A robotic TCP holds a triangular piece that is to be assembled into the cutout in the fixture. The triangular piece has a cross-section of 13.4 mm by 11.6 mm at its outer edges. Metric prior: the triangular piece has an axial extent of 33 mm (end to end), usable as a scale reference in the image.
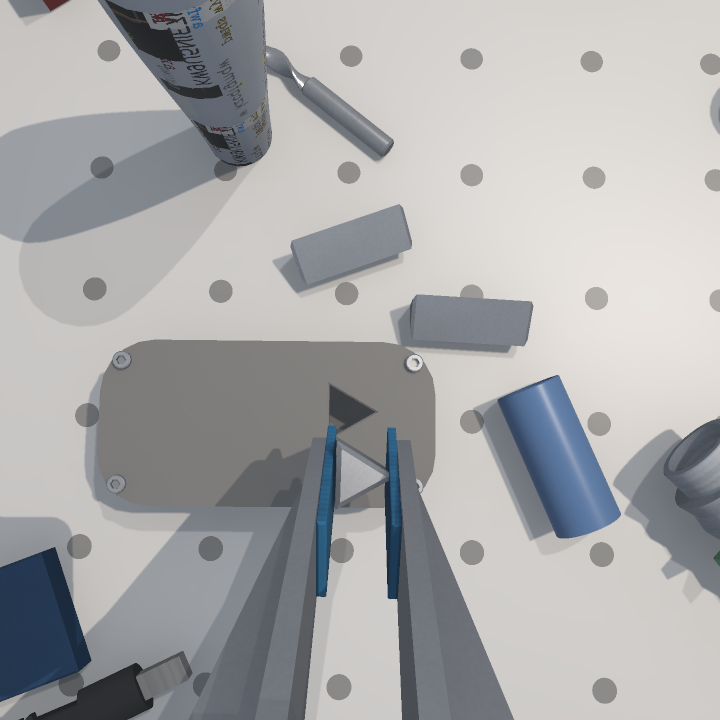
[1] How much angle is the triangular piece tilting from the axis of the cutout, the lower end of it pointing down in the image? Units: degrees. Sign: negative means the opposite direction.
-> -1

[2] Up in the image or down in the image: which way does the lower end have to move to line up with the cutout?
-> up

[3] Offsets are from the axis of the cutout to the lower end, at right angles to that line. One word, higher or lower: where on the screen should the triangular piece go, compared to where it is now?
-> higher

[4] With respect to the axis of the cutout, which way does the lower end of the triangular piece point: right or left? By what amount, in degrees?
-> left, 1 degree
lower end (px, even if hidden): (351, 464)
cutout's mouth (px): (344, 411)
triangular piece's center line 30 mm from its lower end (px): (355, 474)
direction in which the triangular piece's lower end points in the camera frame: [-0.04, 0.09, 1.00]
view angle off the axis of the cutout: 2 degrees

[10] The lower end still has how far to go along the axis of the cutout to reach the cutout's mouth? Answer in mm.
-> Hard to tell when looking along the axis: roughly 2 to 20 mm. A side view would help.
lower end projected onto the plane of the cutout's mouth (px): (351, 463)
